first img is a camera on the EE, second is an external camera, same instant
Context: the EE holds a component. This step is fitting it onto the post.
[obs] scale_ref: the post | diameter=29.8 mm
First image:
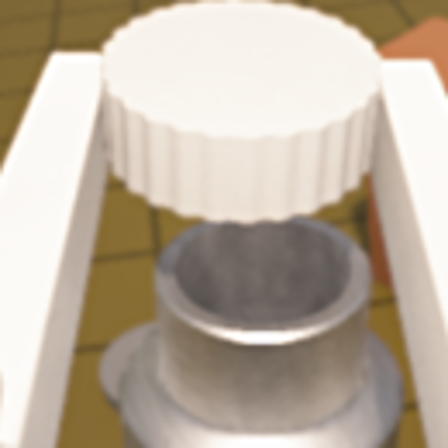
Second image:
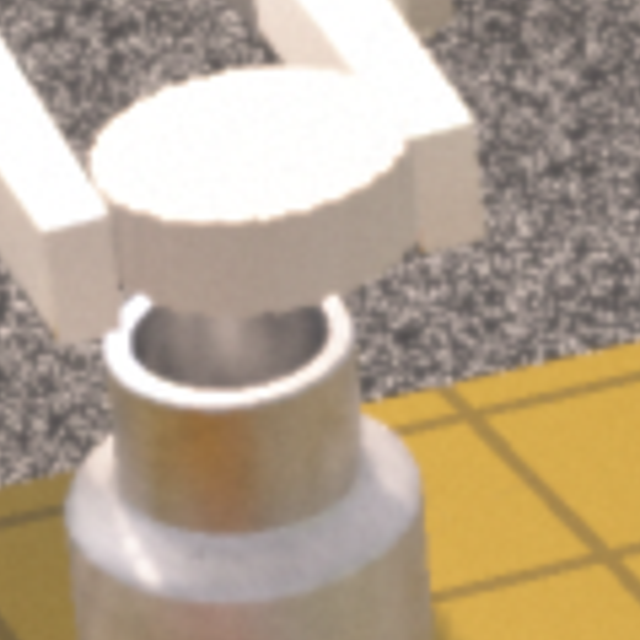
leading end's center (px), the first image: [238, 138]
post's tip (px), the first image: [263, 267]
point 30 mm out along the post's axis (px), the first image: [265, 73]
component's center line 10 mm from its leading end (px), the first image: [240, 75]
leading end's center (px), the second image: [262, 237]
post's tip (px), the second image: [228, 334]
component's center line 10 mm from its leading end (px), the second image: [251, 160]
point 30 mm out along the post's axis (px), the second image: [208, 114]
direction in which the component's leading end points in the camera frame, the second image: [0.13, 0.92, 0.38]
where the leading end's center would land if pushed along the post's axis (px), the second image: [273, 359]
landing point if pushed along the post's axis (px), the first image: [239, 238]
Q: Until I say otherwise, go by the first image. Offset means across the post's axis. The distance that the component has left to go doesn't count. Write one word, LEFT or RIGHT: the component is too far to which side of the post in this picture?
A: LEFT
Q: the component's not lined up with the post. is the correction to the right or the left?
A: to the right
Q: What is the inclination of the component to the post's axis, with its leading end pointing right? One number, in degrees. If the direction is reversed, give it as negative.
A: -1.7
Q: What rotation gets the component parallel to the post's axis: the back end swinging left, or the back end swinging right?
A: left
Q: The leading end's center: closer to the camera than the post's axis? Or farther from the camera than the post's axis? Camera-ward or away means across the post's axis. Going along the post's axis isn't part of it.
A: farther
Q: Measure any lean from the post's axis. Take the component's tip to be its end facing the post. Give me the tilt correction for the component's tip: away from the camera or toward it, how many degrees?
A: Toward the camera, 4.1°
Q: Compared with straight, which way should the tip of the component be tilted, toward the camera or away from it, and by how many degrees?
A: Toward the camera, 4.1°
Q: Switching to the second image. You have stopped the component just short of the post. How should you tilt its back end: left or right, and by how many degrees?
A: Right, 2.7°
